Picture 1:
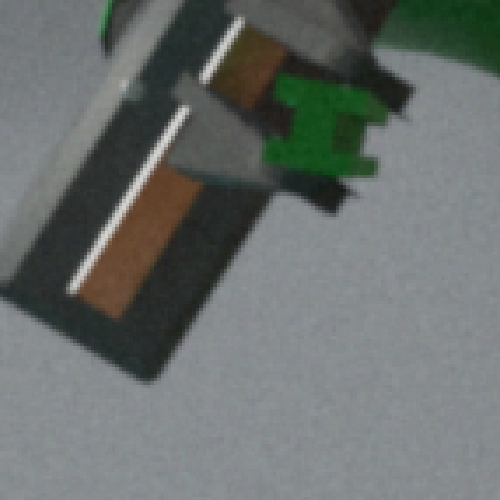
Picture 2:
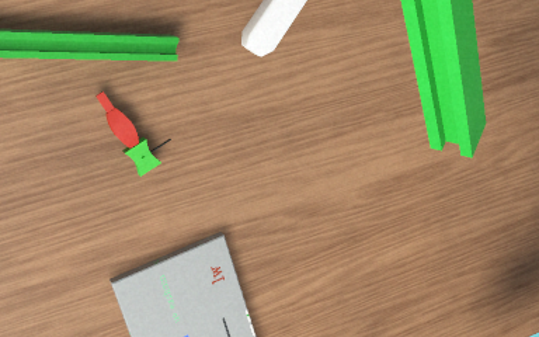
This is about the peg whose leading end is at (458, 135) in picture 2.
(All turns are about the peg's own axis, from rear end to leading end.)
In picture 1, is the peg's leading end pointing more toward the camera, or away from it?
toward

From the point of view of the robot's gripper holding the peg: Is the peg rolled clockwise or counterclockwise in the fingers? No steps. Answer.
clockwise
